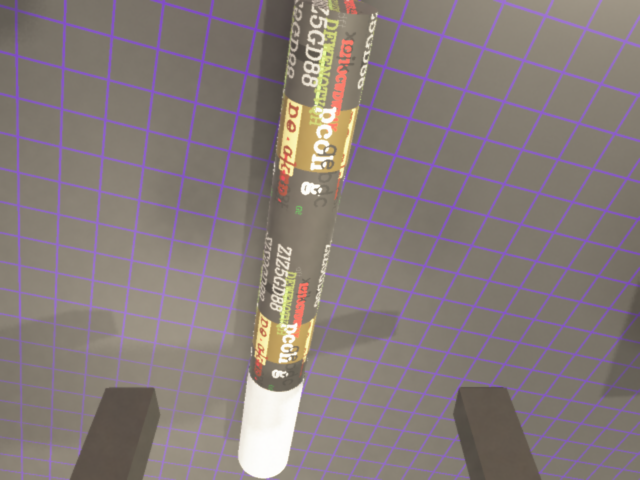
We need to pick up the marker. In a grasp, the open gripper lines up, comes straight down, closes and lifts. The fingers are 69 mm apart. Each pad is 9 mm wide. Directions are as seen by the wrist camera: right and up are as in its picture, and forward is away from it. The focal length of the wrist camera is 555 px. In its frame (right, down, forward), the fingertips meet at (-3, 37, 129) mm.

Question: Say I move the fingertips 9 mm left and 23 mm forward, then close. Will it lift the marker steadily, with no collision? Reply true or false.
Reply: false

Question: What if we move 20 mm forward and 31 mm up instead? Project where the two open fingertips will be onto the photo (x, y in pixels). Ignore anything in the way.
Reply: (179, 262) and (437, 263)
